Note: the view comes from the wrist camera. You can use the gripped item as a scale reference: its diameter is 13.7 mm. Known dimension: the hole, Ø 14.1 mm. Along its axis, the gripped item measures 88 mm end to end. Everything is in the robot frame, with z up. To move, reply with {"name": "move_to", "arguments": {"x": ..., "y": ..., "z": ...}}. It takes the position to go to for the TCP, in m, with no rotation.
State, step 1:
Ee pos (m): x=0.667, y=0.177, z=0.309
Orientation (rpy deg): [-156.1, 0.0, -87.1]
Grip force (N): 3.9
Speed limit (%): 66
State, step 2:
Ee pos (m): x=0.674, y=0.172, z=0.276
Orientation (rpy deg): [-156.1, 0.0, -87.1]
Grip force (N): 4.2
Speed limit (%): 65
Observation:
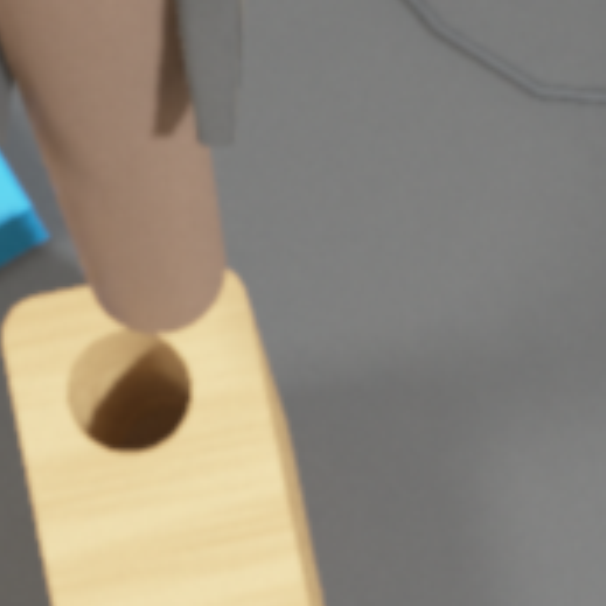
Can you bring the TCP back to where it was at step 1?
{"name": "move_to", "arguments": {"x": 0.667, "y": 0.177, "z": 0.309}}
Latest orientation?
[-156.1, 0.0, -87.1]
